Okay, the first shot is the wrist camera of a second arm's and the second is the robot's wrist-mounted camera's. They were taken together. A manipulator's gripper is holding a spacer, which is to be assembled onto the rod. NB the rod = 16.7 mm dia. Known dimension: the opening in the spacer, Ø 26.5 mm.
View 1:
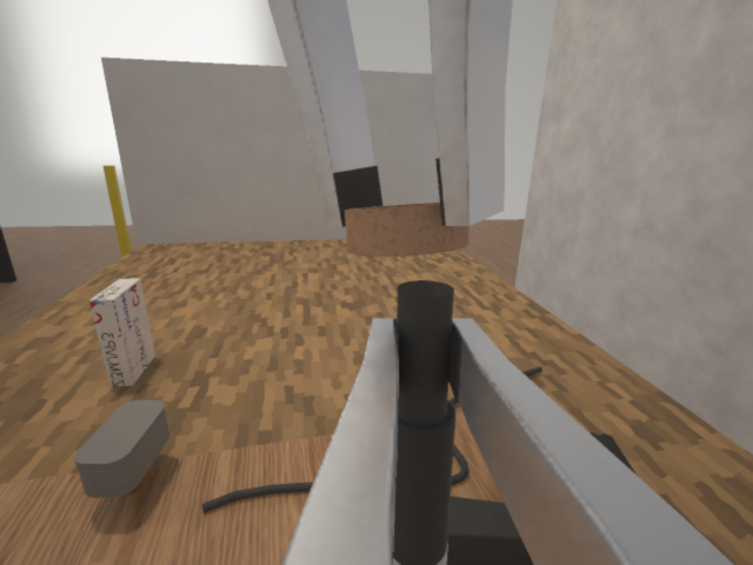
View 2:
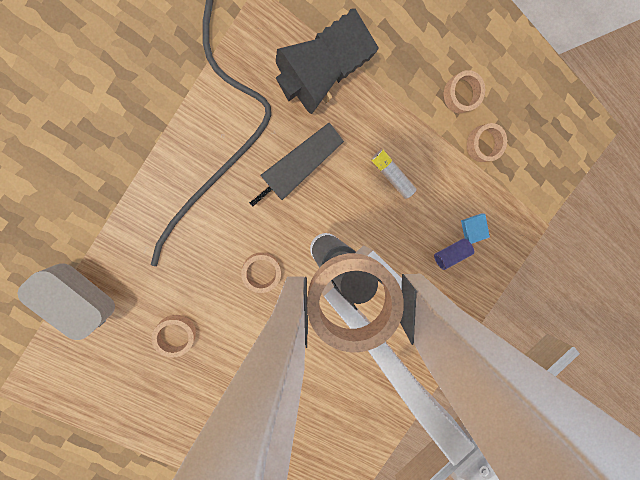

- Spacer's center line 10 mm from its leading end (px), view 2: (354, 304)
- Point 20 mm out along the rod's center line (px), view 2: (372, 299)
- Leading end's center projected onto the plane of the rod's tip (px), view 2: (346, 288)
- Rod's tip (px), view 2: (359, 285)
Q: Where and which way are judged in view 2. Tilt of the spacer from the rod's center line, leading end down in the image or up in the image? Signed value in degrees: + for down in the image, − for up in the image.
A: 0
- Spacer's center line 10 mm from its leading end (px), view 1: (405, 212)
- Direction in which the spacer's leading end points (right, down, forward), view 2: [-0.02, -0.12, 0.99]
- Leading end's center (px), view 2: (351, 296)
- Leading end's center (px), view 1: (407, 247)
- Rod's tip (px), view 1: (425, 288)
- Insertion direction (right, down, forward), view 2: [-0.12, -0.13, 0.98]
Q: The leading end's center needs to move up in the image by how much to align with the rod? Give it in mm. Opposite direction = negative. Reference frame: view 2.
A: 1.4
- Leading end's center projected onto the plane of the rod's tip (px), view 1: (406, 285)
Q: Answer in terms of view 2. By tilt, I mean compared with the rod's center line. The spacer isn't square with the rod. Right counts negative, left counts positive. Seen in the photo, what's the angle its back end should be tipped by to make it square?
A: -6°
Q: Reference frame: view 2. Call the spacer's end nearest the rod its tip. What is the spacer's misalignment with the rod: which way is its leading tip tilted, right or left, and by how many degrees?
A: Right, 6 degrees
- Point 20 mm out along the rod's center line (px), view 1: (428, 219)
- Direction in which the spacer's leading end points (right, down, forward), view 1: [0.07, 0.98, 0.21]
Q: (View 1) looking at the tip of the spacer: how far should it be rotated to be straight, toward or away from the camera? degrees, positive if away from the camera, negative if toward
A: +4°
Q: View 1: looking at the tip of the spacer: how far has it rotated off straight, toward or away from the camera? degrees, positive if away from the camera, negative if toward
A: -4°
